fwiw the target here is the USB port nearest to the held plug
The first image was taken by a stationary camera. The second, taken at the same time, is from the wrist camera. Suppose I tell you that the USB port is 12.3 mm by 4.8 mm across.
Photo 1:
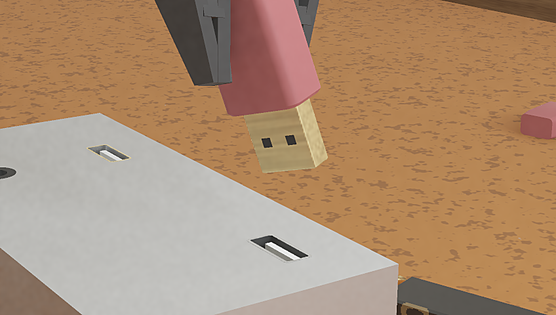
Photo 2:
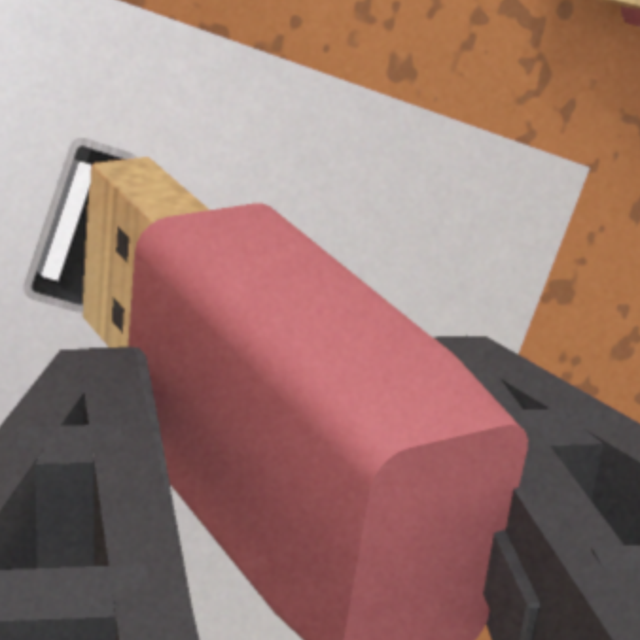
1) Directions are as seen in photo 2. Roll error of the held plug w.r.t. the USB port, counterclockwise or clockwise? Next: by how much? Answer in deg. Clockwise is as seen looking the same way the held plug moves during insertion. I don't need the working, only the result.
Counterclockwise, 22 deg
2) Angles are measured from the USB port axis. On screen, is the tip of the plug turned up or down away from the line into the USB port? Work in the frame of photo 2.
up
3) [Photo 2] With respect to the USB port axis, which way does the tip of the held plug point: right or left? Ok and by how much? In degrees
Left, 10 deg
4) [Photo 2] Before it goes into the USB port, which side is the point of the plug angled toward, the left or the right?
It's angled toward the left.
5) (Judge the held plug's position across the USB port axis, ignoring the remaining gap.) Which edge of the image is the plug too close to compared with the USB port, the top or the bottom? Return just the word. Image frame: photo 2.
top
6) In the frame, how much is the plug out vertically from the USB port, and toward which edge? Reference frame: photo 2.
2.1 mm, toward the top edge
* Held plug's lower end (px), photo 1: (295, 166)
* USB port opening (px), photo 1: (278, 248)
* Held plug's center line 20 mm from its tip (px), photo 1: (260, 60)
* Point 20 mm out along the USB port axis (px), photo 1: (280, 142)
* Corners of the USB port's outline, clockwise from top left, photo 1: (249, 240), (270, 235), (309, 256), (287, 261)
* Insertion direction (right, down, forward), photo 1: [-0.01, 0.95, 0.30]
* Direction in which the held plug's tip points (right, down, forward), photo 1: [0.30, 0.92, 0.27]
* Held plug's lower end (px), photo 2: (114, 238)
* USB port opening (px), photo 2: (81, 226)
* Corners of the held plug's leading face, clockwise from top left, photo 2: (89, 162), (149, 154), (138, 308), (80, 318)
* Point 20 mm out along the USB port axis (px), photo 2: (158, 279)
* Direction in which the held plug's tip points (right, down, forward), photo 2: [-0.40, -0.47, 0.79]
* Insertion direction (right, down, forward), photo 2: [-0.25, -0.23, 0.94]
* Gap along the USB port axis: 15.6 mm
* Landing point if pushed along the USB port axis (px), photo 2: (59, 201)
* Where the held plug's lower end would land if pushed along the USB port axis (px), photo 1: (294, 247)
